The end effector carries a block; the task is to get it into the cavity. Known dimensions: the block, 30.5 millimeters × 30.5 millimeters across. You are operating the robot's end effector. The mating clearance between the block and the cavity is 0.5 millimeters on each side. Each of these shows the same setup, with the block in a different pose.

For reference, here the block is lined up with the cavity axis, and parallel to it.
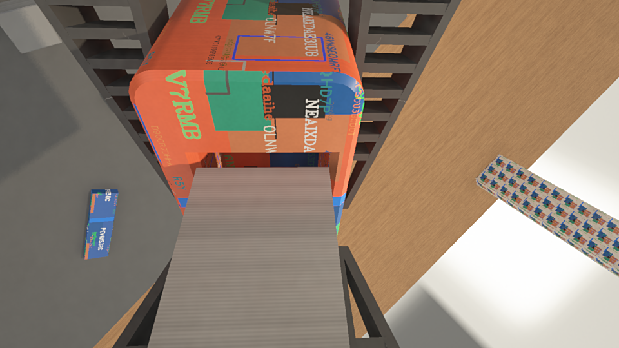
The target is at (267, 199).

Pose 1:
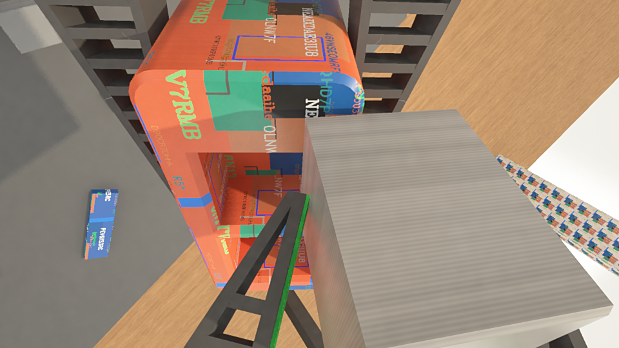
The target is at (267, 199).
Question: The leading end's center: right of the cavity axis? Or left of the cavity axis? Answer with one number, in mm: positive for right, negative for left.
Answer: 25
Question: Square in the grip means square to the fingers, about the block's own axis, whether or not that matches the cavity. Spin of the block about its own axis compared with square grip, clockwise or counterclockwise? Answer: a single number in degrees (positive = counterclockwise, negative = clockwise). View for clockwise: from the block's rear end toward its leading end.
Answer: 1
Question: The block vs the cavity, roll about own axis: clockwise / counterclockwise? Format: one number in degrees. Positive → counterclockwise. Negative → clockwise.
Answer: -1
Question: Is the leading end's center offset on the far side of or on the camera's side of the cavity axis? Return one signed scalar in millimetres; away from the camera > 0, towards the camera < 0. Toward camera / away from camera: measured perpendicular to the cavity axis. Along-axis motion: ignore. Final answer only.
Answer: -15
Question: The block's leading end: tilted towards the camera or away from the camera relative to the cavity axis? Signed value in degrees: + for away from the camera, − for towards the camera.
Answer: 0
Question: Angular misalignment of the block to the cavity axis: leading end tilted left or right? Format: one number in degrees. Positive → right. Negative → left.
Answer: -7

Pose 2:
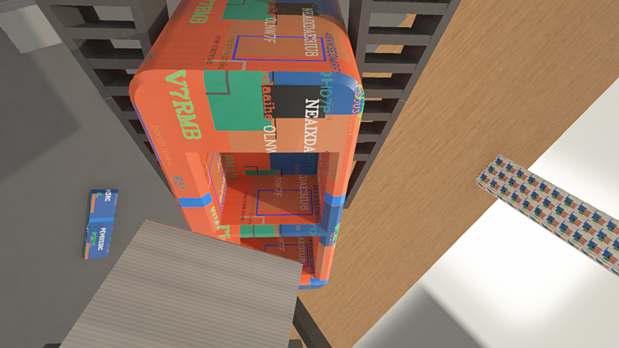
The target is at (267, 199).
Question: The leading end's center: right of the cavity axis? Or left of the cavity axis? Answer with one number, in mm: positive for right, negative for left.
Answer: -9
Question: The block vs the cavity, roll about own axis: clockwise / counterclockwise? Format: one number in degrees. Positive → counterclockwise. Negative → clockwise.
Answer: -13
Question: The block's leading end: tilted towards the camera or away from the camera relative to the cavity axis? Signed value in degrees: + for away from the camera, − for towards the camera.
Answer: 3
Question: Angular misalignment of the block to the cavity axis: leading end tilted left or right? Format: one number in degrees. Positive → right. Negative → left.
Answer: 12

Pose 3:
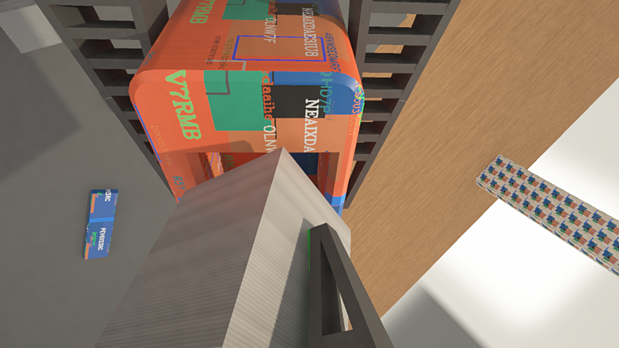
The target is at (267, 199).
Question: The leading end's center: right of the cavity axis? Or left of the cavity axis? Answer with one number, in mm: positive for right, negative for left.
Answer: 1
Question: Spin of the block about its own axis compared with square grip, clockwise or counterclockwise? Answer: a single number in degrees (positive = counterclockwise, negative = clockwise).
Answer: 0
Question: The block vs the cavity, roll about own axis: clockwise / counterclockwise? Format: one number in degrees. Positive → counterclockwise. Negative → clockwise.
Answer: 35
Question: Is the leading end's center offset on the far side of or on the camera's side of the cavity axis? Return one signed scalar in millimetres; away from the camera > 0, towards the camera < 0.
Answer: -3
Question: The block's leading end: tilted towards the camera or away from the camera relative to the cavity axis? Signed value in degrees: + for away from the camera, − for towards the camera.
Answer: 5
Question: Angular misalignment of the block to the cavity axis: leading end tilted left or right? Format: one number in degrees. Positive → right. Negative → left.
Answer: 10

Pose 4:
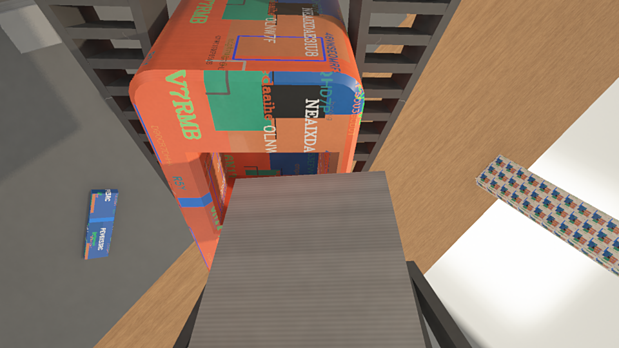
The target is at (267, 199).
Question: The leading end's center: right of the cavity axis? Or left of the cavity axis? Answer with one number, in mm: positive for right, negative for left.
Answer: 12
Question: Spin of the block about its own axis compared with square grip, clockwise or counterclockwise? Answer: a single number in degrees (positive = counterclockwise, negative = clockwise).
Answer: 0
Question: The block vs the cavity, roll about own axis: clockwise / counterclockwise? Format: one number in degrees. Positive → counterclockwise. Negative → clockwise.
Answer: 8
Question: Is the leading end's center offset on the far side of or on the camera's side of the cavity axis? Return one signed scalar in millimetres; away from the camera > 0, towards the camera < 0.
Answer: -6
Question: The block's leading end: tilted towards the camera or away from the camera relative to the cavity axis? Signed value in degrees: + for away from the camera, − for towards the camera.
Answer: 5
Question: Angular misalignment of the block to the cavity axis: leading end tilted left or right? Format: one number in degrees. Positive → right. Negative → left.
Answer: 4
